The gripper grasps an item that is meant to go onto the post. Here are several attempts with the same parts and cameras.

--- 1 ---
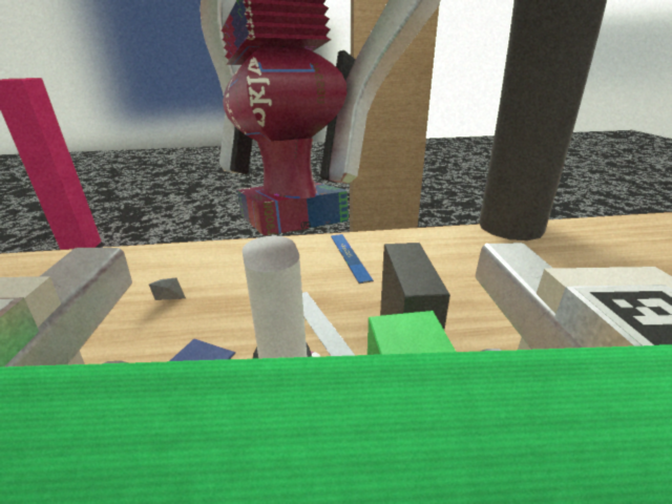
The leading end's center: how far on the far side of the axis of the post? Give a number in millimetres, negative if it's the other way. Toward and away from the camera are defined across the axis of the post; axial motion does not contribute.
+0.7
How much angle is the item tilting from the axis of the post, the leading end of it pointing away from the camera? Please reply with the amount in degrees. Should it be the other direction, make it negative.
-11
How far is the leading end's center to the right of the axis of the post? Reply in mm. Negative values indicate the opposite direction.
+7.2
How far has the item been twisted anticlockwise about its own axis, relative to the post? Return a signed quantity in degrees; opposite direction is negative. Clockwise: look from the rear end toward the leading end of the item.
+9
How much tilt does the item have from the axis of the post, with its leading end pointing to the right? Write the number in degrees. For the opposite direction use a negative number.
+1
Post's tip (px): [270, 252]
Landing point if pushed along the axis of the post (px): [293, 249]
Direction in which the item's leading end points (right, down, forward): [0.07, 0.95, 0.31]

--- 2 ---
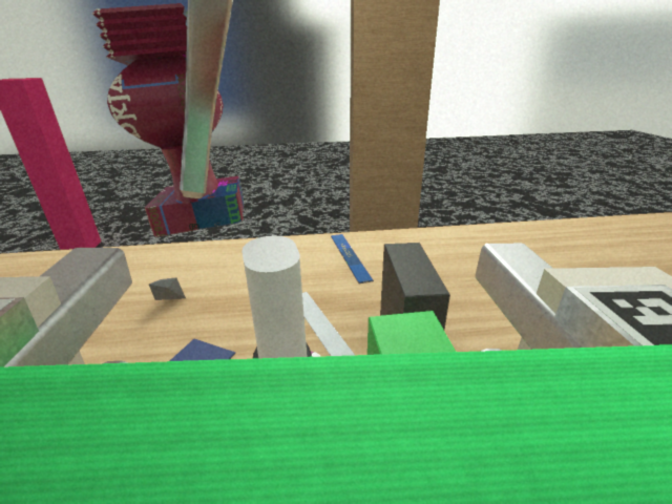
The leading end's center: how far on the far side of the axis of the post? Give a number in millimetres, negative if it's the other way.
+15.1
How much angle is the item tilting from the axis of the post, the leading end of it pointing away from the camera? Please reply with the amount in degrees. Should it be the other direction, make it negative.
-7
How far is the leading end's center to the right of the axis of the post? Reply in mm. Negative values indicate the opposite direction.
-18.1
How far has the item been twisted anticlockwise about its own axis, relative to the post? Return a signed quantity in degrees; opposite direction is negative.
-3
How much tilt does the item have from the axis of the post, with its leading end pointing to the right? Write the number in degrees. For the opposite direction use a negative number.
+3
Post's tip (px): [270, 252]
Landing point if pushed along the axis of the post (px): [209, 240]
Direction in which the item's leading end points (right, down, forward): [0.11, 0.92, 0.38]

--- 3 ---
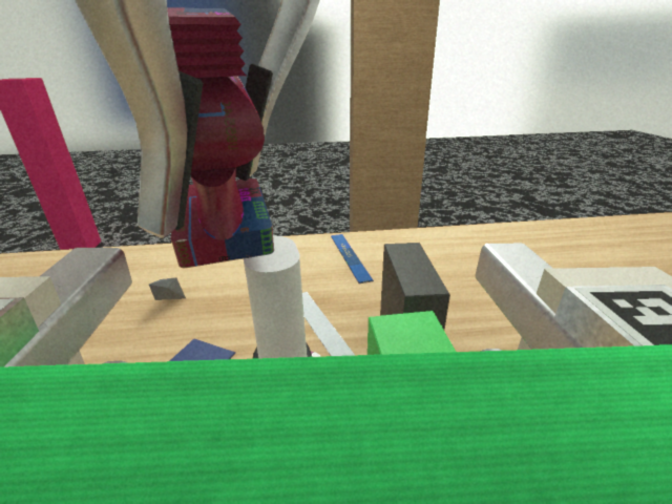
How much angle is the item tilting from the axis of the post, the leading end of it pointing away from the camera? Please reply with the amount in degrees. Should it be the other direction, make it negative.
+8
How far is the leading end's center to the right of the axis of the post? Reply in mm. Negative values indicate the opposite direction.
-12.5
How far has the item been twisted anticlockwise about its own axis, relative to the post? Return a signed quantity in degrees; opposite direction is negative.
+2
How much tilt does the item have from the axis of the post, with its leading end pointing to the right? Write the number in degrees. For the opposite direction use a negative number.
0
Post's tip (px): [270, 252]
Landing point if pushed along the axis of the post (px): [229, 255]
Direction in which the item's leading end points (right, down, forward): [-0.02, 0.81, 0.59]

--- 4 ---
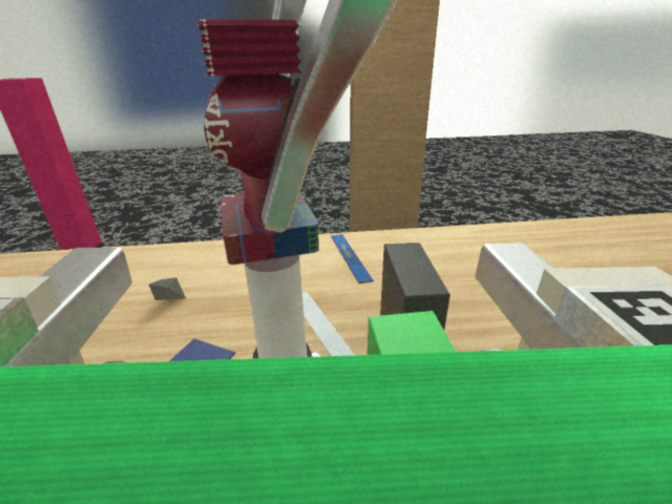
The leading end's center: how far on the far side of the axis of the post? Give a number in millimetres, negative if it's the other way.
0.0
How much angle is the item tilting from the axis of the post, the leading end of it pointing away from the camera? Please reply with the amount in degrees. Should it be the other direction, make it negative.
0
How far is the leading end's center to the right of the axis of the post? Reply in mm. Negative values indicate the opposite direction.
0.0
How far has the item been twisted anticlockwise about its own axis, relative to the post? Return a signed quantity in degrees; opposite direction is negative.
0
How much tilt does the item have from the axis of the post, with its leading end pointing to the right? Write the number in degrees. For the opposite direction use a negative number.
0
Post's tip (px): [270, 252]
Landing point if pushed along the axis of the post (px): [270, 252]
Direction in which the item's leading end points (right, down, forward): [0.02, 0.88, 0.48]

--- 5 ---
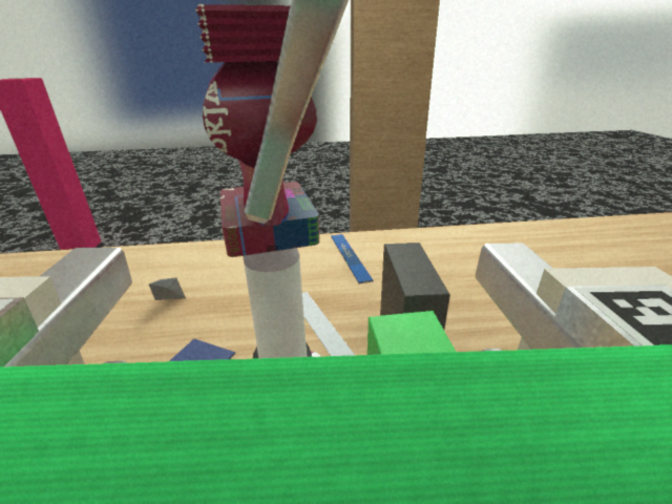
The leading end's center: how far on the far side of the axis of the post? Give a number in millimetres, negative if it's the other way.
-0.2
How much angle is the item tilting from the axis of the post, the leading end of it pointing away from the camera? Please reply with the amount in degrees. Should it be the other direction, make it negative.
0
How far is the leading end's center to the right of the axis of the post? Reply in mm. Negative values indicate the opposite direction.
+0.2
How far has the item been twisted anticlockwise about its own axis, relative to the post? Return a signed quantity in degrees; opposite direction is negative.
0
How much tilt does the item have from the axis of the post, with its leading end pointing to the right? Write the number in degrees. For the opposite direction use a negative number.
0
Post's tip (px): [270, 252]
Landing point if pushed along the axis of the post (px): [271, 252]
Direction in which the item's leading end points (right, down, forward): [0.02, 0.88, 0.48]

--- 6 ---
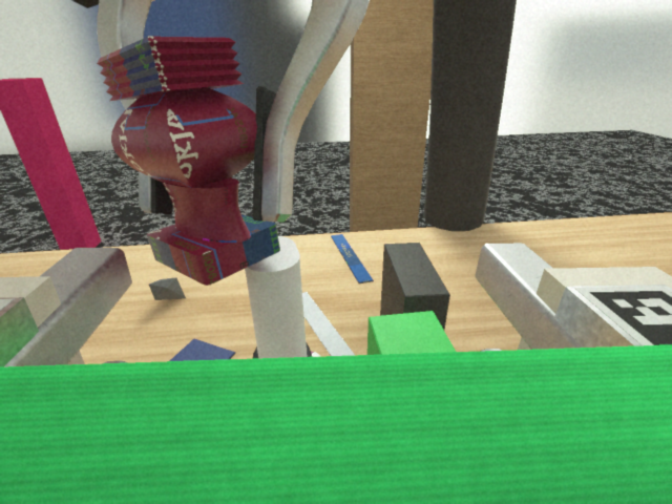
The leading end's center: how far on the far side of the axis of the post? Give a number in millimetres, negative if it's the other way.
-0.8
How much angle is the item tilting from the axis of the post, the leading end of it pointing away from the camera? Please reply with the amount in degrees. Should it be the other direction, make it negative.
-6
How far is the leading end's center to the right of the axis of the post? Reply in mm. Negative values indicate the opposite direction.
-15.6
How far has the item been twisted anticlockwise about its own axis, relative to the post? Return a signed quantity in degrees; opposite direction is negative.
+32
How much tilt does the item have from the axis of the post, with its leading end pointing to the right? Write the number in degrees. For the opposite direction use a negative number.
+4
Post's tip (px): [270, 252]
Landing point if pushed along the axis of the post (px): [218, 261]
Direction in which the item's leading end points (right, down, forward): [0.11, 0.91, 0.41]

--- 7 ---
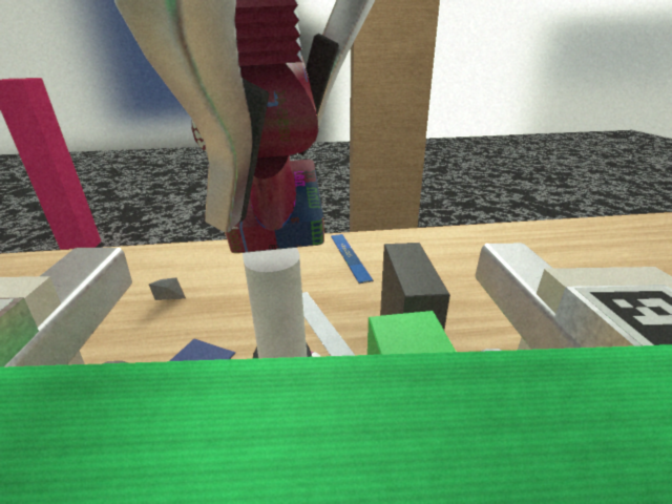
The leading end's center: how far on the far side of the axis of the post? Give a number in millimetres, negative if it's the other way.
-1.4
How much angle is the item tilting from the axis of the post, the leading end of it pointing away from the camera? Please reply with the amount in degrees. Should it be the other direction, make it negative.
+14
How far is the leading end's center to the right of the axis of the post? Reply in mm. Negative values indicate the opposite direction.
+3.2
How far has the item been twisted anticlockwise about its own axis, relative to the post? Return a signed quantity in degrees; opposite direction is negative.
-9
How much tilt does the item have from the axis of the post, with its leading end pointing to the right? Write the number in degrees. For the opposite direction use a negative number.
+3
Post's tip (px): [270, 252]
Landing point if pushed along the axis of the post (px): [281, 253]
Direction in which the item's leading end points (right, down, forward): [0.02, 0.74, 0.67]

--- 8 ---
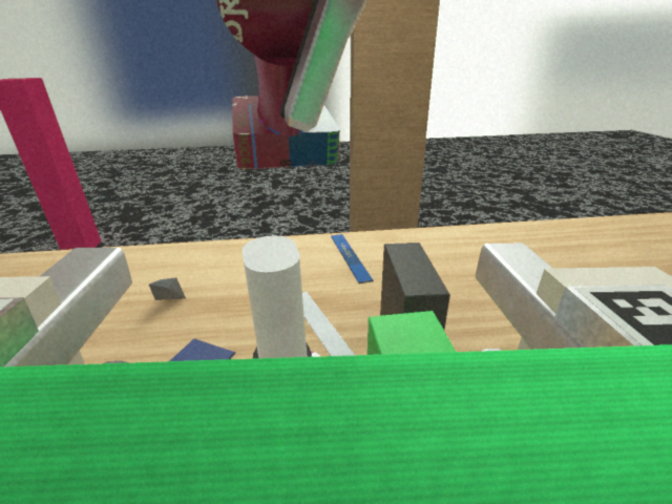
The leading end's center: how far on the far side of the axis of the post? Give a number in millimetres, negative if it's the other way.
+1.5
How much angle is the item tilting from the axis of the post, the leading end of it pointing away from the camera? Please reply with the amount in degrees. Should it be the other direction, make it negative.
+9
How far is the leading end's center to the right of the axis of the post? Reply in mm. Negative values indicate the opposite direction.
+6.7
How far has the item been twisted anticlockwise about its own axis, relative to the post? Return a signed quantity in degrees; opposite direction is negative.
-4
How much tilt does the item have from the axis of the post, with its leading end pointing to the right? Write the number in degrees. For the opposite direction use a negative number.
-2
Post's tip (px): [270, 252]
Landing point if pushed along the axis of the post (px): [291, 248]
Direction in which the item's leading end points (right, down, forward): [-0.04, 0.80, 0.60]
